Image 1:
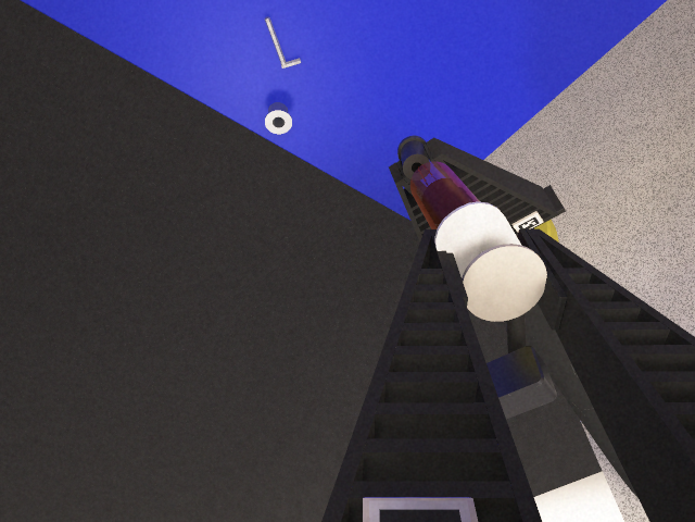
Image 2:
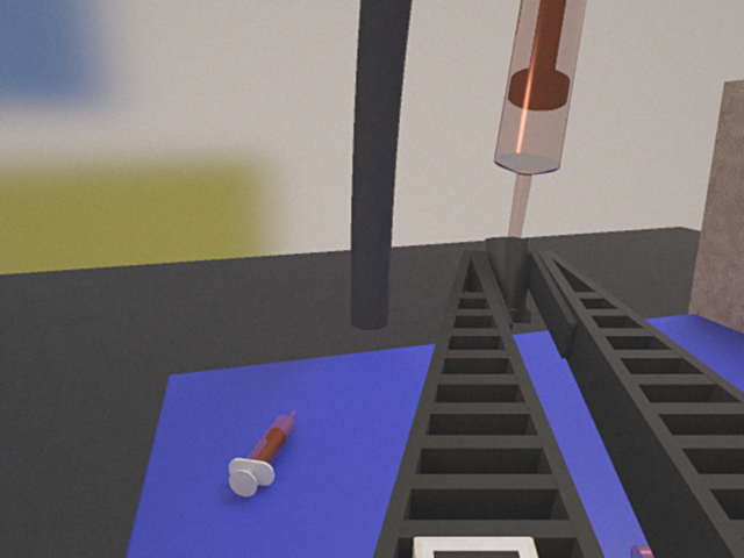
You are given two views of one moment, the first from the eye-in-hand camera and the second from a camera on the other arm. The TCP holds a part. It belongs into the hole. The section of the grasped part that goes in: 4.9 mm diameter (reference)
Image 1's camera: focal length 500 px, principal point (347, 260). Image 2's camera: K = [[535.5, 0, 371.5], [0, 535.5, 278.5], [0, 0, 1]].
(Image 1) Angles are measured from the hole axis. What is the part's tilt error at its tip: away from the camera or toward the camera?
The tip is off by 2.2° away from the camera.
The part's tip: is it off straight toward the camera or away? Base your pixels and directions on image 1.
Away, by 2.2°.
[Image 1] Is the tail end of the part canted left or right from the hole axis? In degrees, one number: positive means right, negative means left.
+7.1
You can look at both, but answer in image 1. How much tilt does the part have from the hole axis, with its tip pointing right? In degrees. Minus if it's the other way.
-7.1
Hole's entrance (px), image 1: (416, 167)
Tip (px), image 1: (422, 168)
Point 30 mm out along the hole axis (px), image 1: (421, 191)
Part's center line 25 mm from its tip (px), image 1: (433, 184)
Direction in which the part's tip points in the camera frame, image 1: [-0.07, -0.45, 0.89]
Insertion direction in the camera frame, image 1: [0.04, -0.51, 0.86]
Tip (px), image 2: (514, 237)
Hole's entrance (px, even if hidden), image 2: (506, 240)
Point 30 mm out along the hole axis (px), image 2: (509, 147)
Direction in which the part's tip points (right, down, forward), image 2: [-0.18, 0.98, -0.06]
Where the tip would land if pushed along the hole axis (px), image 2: (514, 239)
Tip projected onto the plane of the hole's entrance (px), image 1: (421, 168)
